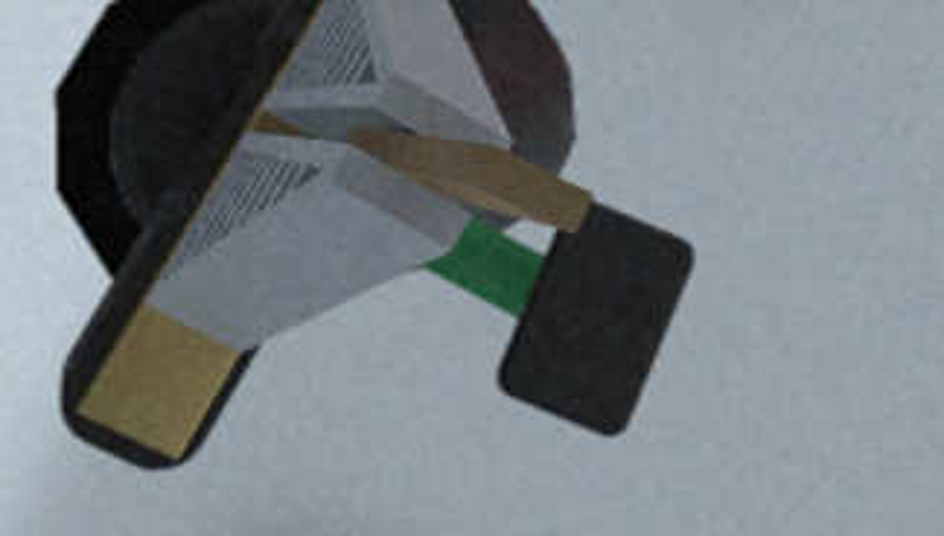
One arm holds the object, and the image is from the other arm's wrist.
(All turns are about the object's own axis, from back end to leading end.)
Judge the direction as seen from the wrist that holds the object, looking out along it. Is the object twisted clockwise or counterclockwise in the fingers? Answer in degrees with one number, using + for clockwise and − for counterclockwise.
5

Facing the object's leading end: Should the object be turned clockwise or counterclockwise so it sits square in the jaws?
Clockwise
